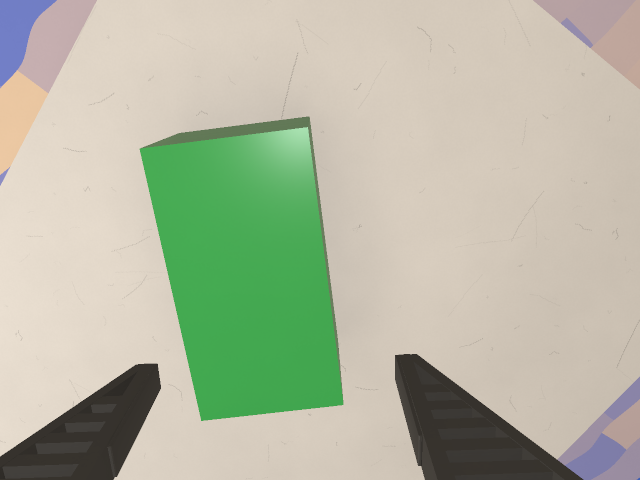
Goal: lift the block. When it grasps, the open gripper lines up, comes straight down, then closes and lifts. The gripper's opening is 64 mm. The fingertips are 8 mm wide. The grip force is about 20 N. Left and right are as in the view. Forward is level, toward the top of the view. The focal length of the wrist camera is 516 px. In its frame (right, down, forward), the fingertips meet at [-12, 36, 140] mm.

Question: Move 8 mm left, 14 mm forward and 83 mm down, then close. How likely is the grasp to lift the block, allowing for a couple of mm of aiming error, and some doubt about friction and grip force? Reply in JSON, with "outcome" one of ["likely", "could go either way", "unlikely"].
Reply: {"outcome": "could go either way"}

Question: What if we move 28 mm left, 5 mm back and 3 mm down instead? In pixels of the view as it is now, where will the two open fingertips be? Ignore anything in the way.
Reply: [64, 385] and [292, 377]

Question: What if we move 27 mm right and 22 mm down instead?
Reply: [267, 337] and [472, 329]

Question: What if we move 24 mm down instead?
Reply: [181, 334] and [383, 326]

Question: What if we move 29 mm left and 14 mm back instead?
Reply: [60, 418] and [289, 410]
